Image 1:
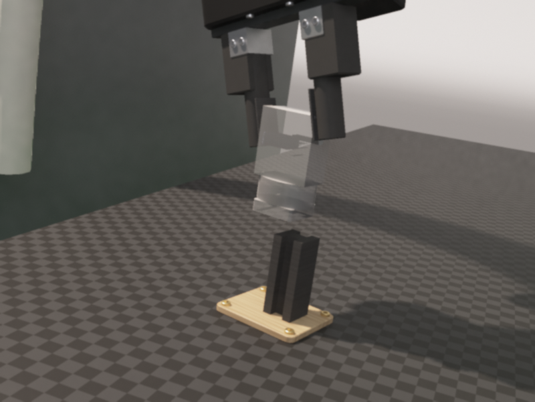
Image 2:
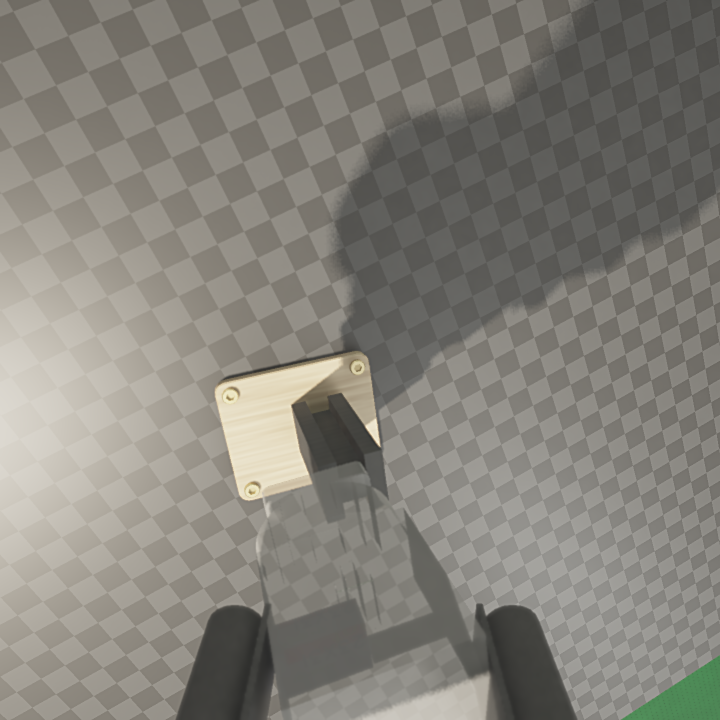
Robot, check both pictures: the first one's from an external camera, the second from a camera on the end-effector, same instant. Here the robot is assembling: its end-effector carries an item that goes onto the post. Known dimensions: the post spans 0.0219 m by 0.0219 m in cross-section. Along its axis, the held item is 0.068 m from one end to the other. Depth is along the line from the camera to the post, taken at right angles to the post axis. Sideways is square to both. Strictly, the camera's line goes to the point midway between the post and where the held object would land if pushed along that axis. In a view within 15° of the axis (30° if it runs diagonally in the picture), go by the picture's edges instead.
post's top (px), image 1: [297, 236]
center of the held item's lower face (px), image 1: [283, 213]
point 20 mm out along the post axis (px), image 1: [301, 206]
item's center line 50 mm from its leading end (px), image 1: [294, 138]
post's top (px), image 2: [354, 487]
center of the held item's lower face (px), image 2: [320, 516]
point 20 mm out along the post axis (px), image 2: [372, 521]
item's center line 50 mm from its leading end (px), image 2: [368, 642]
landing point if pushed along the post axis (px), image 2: [313, 496]
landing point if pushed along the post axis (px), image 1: [280, 230]
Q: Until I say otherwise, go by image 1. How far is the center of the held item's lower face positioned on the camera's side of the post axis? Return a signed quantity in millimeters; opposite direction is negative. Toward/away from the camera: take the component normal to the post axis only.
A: -8
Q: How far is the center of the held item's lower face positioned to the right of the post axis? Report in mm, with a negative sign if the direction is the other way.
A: -11
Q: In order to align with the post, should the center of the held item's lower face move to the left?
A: no
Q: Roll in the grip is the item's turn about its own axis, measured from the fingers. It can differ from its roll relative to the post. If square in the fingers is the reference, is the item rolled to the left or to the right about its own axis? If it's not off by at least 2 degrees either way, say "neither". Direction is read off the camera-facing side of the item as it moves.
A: right
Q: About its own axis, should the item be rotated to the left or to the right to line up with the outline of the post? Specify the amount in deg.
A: left, 1 degree
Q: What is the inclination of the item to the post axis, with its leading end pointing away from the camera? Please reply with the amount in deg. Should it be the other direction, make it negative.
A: 0
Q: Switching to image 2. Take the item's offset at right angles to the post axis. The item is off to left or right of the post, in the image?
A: Left
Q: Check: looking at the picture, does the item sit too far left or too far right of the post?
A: Too far left
